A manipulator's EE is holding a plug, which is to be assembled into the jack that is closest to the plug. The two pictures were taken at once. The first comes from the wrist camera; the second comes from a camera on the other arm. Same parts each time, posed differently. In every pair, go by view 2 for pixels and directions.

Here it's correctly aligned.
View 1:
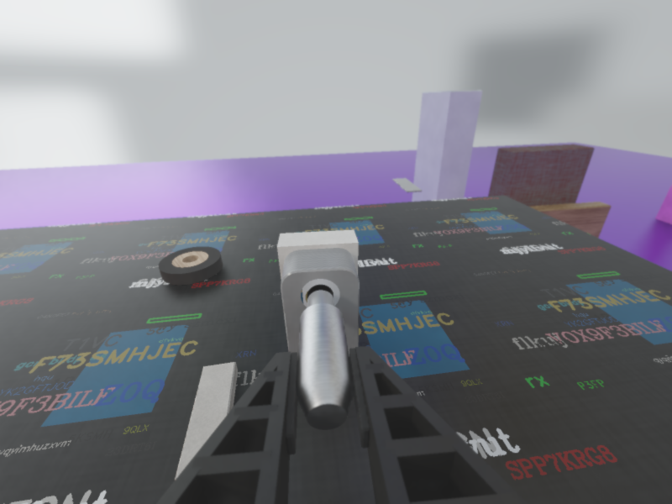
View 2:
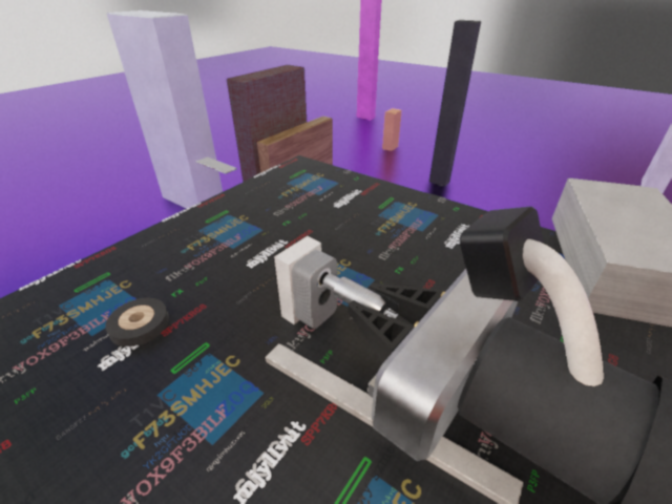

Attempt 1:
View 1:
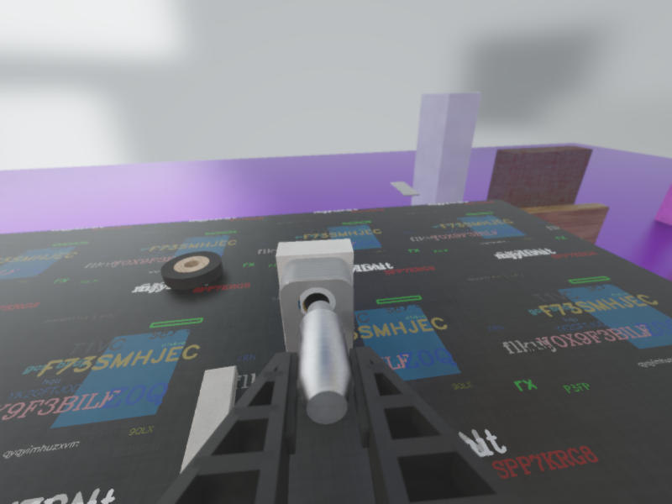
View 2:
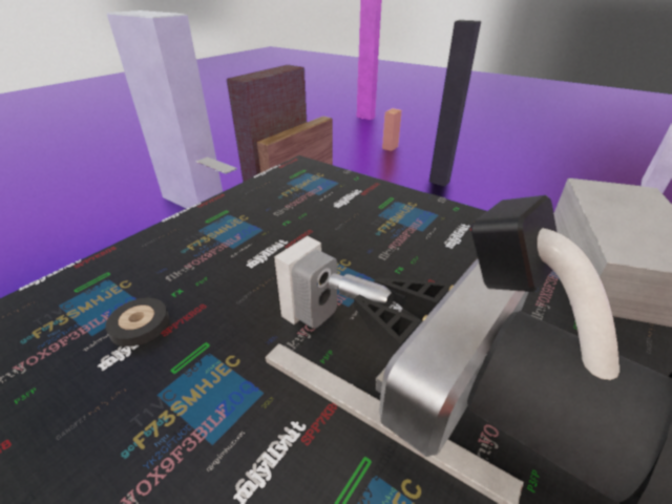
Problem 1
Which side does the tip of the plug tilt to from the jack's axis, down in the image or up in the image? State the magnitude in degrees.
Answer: Down, 7.0°

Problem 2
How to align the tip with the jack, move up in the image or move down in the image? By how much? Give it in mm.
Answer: Down, 1.6 mm

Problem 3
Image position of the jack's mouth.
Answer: [324, 277]

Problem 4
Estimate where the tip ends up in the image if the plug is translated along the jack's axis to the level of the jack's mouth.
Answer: [325, 276]

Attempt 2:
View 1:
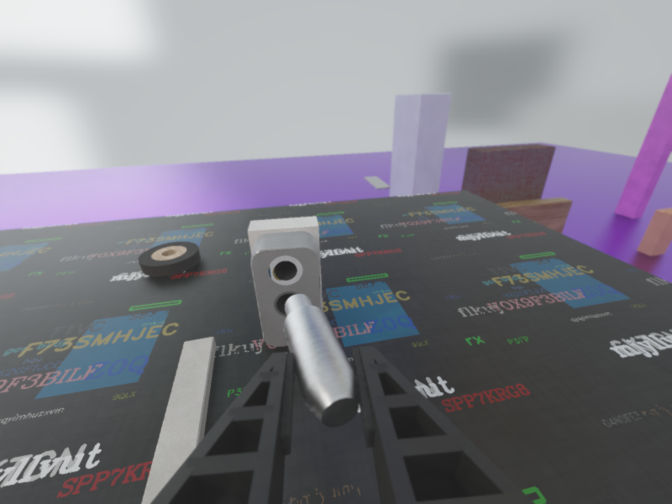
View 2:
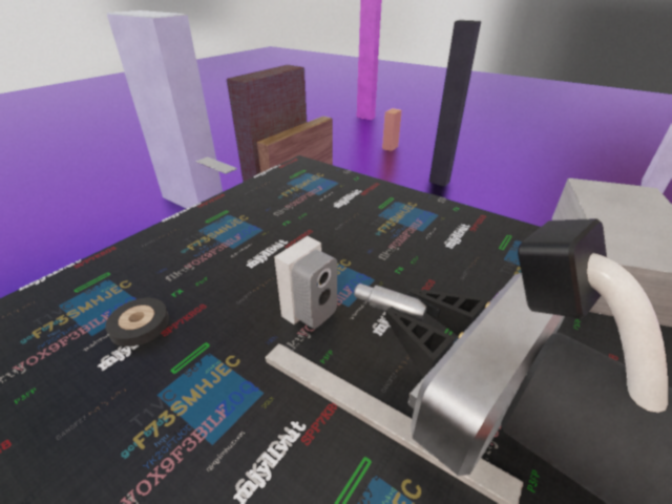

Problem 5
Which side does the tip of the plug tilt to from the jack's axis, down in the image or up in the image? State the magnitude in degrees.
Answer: Down, 8.7°

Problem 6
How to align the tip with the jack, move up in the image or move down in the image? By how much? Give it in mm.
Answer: Down, 3.6 mm

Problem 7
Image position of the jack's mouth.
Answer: [324, 277]

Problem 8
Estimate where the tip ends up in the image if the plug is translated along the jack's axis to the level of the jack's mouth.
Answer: [327, 274]

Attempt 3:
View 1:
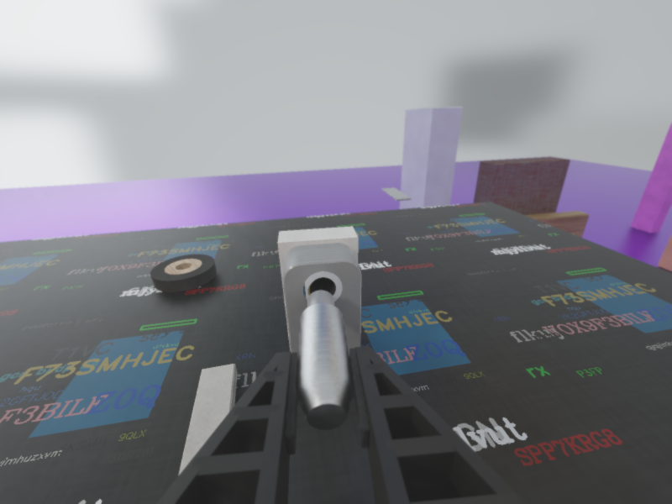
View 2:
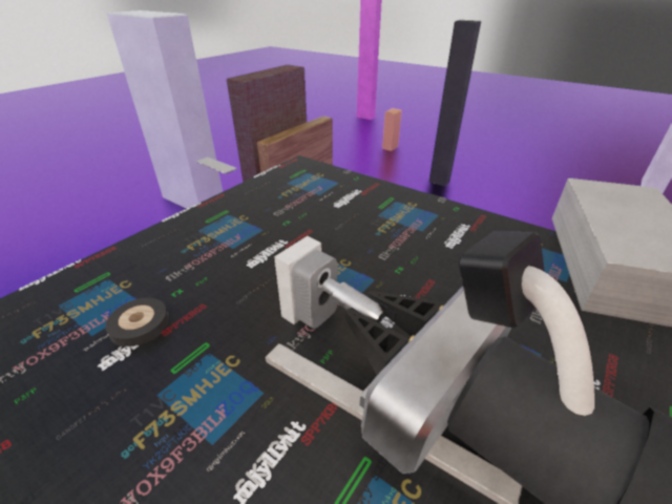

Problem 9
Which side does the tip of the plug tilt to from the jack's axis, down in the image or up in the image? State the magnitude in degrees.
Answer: Up, 3.8°

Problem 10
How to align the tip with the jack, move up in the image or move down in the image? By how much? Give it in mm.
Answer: Up, 2.8 mm

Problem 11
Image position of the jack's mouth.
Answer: [324, 277]

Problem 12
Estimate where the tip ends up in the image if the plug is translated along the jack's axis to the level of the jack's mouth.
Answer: [322, 281]

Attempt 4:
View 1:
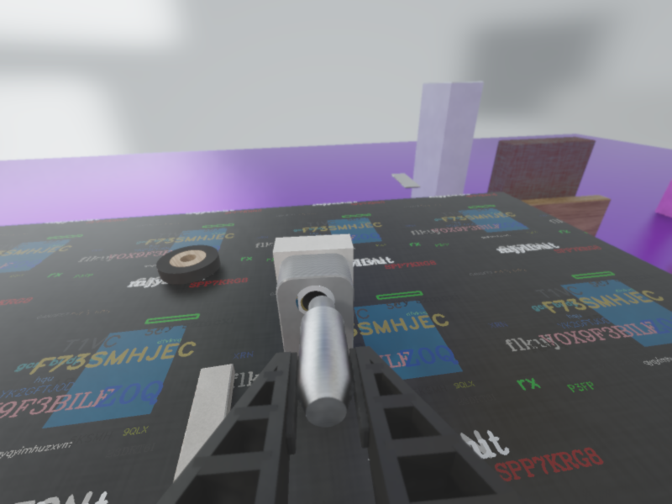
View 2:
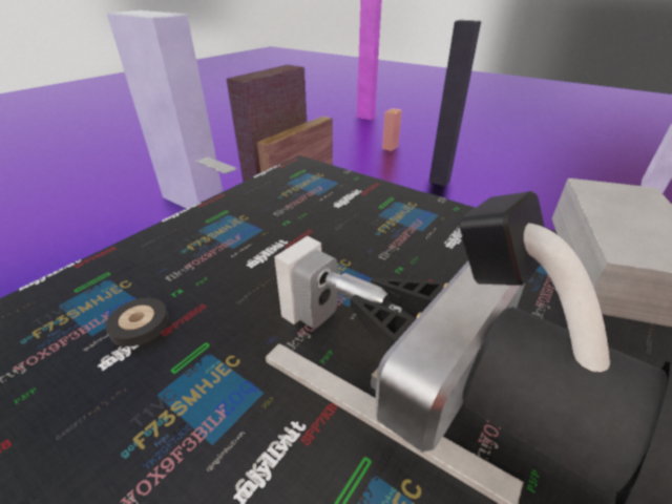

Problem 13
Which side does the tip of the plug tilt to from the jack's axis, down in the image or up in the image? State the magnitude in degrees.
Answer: Down, 4.2°

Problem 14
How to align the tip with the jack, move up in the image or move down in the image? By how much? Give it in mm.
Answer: Down, 2.0 mm

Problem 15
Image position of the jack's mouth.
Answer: [324, 277]

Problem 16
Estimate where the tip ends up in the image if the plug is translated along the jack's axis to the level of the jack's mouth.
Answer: [326, 276]
